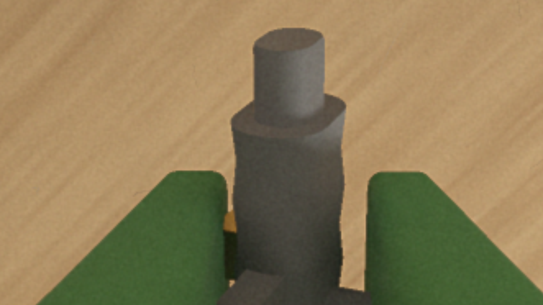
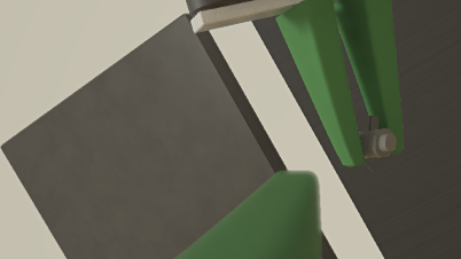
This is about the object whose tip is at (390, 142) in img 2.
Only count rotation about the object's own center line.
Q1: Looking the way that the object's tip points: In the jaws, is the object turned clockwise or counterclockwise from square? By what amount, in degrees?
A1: 21 degrees counterclockwise

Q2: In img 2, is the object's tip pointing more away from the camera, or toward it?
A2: Toward

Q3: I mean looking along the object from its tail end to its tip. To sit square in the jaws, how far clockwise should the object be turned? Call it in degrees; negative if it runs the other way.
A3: 21

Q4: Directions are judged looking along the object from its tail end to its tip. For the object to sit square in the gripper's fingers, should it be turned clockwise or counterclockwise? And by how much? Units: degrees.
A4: 21 degrees clockwise

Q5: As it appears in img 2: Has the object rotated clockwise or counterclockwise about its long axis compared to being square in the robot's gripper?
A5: Clockwise
